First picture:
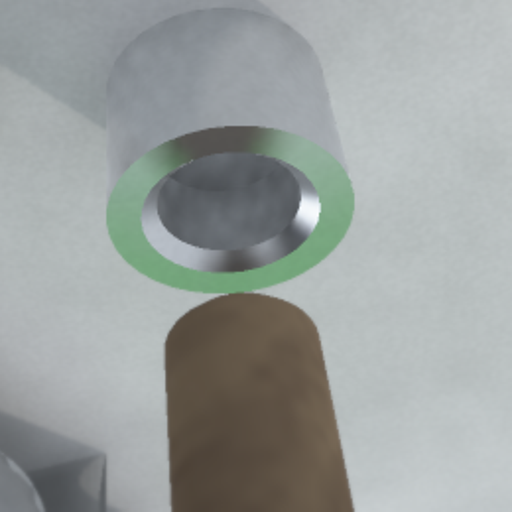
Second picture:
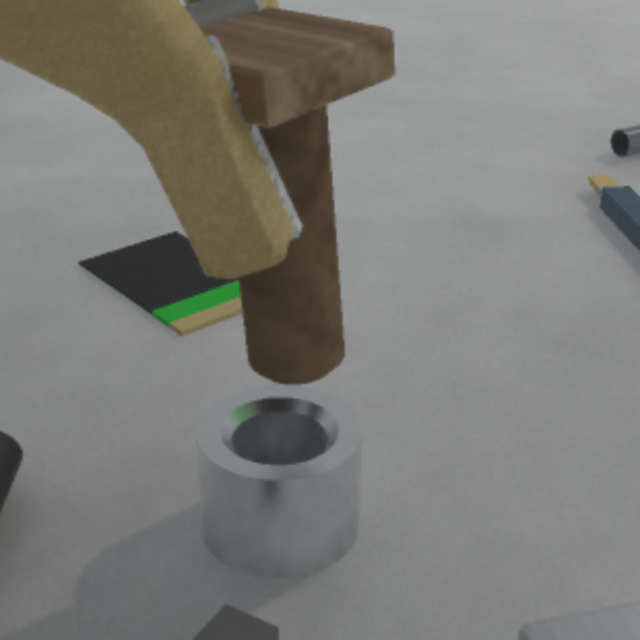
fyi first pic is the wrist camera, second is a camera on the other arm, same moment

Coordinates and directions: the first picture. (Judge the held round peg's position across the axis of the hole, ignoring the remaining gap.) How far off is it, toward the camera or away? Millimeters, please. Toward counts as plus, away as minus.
-2 mm
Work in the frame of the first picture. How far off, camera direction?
2 mm too far from the camera.
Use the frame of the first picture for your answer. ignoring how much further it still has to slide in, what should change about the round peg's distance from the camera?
make it closer
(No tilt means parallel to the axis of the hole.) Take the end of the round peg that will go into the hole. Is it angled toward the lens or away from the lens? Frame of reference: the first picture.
Away from the lens
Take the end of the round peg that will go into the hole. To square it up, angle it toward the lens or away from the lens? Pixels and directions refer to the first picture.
Toward the lens
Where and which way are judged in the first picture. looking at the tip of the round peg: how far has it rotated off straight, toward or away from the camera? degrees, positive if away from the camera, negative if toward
+5°
